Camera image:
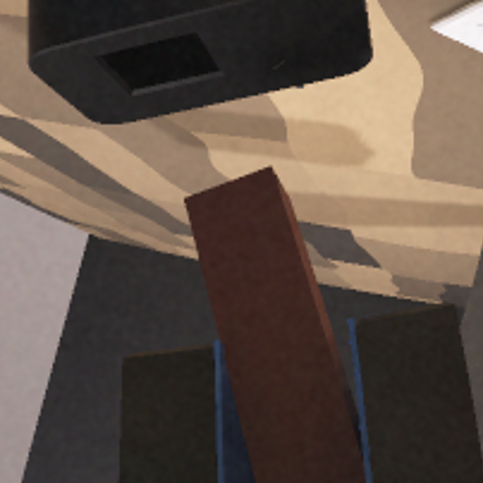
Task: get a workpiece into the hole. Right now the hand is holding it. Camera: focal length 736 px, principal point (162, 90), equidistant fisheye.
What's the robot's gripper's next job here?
Tilt the workpiece's rear end 7 degrees to the left and 10 degrees away from the viewer, pivoting on its leading end. Shift the workpiece 8.9 mm to the left and 7.5 mm toward the viewer. Then slide it straight in.

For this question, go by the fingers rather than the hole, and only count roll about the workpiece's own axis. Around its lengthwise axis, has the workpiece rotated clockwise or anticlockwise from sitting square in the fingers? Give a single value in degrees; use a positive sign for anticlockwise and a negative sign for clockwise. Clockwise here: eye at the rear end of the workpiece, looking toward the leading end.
1

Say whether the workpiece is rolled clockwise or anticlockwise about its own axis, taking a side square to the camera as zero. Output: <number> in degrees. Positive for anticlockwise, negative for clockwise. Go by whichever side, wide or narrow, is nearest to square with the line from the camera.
9
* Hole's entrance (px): (162, 66)
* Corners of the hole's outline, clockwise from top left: (98, 57), (195, 34), (220, 74), (133, 94)
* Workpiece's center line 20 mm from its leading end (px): (275, 324)
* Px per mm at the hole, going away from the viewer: 3.0
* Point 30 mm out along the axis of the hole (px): (183, 266)
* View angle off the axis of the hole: 64 degrees
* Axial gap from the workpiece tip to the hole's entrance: 19.5 mm
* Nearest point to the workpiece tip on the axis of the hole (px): (175, 192)
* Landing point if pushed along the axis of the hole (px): (222, 79)
